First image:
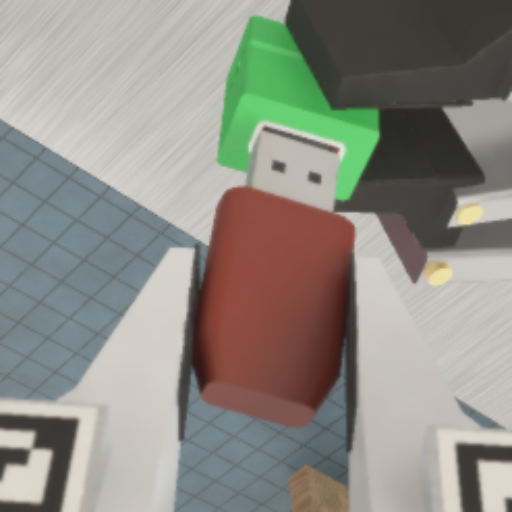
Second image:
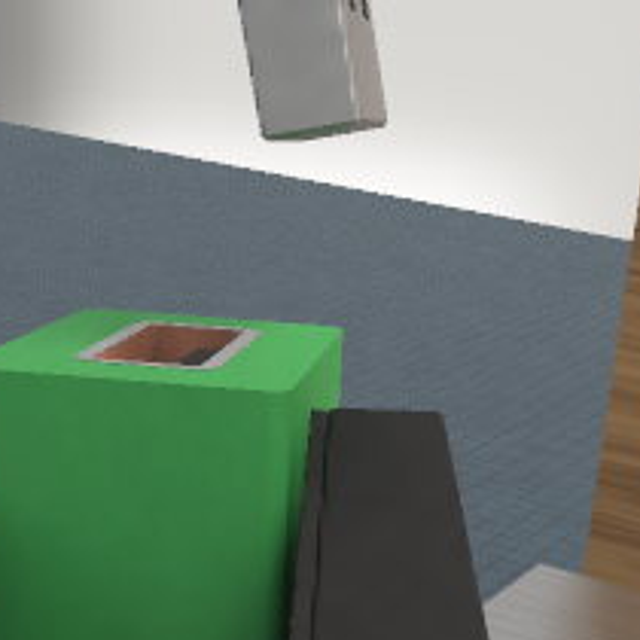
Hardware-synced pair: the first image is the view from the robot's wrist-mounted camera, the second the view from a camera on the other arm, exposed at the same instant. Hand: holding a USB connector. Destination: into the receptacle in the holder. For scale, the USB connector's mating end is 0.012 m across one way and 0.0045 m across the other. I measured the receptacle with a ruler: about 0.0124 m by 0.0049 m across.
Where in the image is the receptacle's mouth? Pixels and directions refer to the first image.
[296, 148]

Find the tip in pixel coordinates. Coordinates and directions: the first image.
[296, 150]

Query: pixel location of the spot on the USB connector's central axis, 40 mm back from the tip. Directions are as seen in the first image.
[259, 396]

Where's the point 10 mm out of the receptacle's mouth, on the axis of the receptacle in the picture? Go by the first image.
[295, 190]

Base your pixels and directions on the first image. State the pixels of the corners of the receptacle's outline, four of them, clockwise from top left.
[263, 124], [340, 147], [329, 171], [252, 149]

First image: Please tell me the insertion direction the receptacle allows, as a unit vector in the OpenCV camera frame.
[0.09, -0.64, 0.77]

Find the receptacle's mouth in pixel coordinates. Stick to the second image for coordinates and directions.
[174, 344]

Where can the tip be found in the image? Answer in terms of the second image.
[329, 134]

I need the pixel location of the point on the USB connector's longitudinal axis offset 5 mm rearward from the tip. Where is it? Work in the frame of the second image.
[311, 19]

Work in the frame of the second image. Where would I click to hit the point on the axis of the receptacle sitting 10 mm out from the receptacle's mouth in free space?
[178, 123]

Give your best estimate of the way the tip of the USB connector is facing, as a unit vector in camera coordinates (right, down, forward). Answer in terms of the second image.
[0.16, 0.93, 0.33]

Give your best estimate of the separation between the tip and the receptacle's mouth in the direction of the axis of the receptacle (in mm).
9.9 mm

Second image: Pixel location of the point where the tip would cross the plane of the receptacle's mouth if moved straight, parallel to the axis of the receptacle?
[319, 348]

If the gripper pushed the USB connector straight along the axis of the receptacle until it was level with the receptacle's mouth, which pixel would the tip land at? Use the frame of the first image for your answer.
[297, 110]

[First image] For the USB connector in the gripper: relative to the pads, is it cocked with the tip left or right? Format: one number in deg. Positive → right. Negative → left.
+5

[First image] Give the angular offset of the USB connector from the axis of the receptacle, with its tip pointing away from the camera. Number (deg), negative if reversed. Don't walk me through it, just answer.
-12

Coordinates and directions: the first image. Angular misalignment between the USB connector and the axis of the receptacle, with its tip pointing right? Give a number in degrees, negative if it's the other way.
+5

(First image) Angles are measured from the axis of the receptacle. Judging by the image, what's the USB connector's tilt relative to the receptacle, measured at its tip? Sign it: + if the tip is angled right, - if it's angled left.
5°

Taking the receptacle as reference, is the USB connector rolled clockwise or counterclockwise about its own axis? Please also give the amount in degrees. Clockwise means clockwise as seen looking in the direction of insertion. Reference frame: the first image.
clockwise, 1°

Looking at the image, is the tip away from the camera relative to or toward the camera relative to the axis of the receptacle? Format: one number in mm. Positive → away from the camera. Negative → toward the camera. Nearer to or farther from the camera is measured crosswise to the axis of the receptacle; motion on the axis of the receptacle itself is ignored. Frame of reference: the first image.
-7.1

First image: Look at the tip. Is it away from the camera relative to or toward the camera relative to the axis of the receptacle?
toward

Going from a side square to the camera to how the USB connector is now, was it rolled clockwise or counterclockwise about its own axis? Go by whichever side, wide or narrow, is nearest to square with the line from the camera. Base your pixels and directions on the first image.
clockwise

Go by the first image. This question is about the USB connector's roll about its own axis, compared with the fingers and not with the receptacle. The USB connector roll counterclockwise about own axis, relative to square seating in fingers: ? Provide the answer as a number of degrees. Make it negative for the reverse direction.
-17
